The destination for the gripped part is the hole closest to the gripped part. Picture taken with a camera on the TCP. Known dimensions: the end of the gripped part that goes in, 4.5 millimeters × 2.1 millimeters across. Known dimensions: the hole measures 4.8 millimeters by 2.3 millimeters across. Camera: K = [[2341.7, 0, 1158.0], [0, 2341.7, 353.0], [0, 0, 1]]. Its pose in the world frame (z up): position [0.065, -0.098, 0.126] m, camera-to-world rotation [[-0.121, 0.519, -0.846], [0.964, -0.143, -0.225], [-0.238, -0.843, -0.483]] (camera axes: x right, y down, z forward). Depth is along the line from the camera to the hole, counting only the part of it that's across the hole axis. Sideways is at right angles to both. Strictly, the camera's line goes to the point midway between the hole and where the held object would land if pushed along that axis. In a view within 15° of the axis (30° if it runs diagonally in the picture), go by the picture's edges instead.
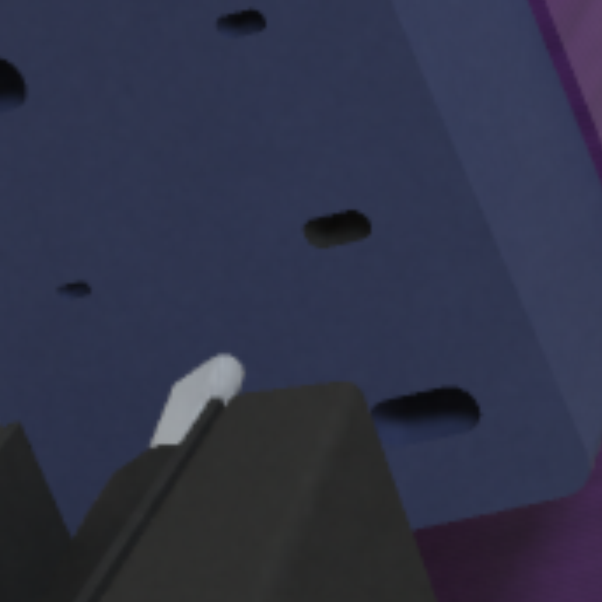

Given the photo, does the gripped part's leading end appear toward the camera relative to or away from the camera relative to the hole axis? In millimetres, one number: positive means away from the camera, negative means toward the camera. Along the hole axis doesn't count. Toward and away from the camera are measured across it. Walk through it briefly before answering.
Tip at (208, 380), hole at (337, 229)
Gap along the axis ≈ 26.0 mm
Pushed straight in, it lands at (339, 188)
Its miss has a component of 36.0 px toward the camera
Scale that way ≈ 12.5 px/mm
Offset = 36.0 / 12.5 = 2.9 mm
So: -2.9
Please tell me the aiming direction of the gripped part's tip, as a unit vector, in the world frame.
[-0.95, -0.31, 0.00]
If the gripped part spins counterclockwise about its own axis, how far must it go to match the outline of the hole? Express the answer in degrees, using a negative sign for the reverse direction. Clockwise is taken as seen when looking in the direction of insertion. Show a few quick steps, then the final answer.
Across its tip, its midline runs from (196, 368) to (221, 393)
Matched to the hole, that would run from (201, 366) to (216, 395)
So it's rolled about 18° counterclockwise
So: -18
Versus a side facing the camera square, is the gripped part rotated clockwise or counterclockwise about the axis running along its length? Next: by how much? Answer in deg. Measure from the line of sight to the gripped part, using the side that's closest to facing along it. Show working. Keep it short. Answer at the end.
Across its tip, its midline runs from (196, 368) to (221, 393)
Square to the camera, that would run from (190, 375) to (226, 386)
So it's rolled about 32° clockwise
So: clockwise, 32 deg
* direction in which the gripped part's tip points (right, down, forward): [-0.19, -0.45, 0.87]
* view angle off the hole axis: 32 deg
